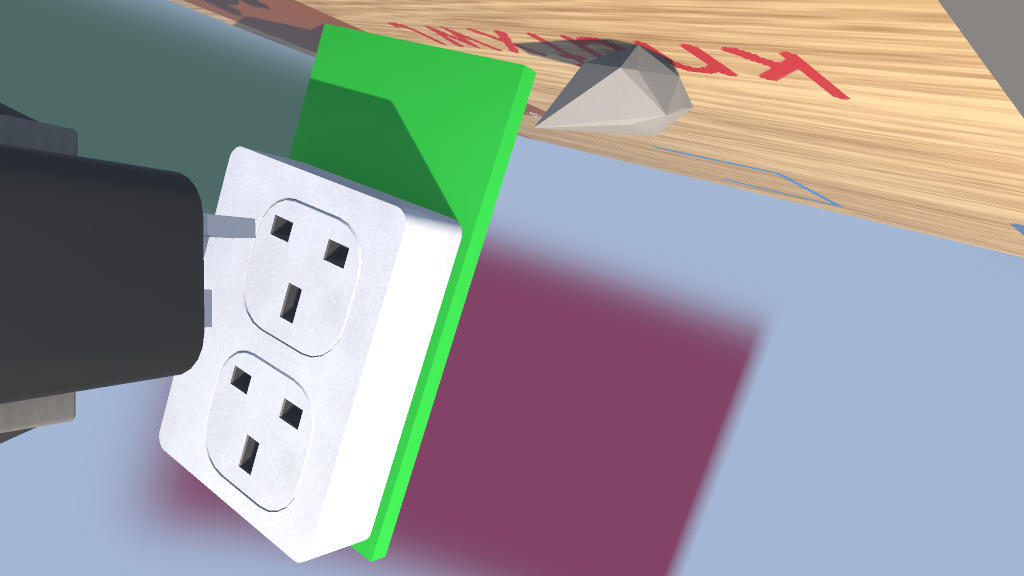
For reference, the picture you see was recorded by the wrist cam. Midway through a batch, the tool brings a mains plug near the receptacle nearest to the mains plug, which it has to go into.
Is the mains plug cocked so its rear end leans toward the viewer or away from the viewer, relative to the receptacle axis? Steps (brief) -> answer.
Tip at (206, 273)
30 mm back along its center line: (73, 273)
If it were straight, that would be at (56, 262)
The difference has a component of 14.7 px toward the viewer
At about 2.77 px/mm, that's 14.7 / 2.77 = 5.3 mm
Its rear end leans asin(5.3 / 30) = 10° that way, so its tip points away from the viewer
Answer: toward

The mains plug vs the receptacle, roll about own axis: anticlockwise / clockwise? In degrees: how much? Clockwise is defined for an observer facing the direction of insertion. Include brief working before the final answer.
Across its tip, its midline runs from (205, 220) to (207, 326)
Matched to the receptacle, that would run from (219, 223) to (194, 322)
So it's rolled about 19° anticlockwise
Answer: 19° anticlockwise

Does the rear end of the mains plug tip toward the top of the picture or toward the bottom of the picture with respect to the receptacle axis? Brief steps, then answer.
Tip at (206, 273)
30 mm back along its center line: (73, 273)
If it were straight, that would be at (56, 262)
The difference has a component of 9.9 px toward the bottom of the picture
At about 5.56 px/mm, that's 9.9 / 5.56 = 1.8 mm
Its rear end leans asin(1.8 / 30) = 3° that way, so its tip points toward the top of the picture
Answer: down

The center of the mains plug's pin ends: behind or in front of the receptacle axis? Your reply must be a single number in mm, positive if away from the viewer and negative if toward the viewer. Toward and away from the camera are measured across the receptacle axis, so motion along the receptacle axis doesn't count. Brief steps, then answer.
Tip at (206, 273), receptacle at (298, 275)
Gap along the axis ≈ 29.7 mm
Pushed straight in, it lands at (313, 281)
Its miss has a component of 15.2 px toward the viewer
Scale that way ≈ 2.67 px/mm
Offset = 15.2 / 2.67 = 5.7 mm
Answer: -5.7
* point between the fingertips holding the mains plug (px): (64, 275)
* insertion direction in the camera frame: [0.53, 0.05, 0.84]
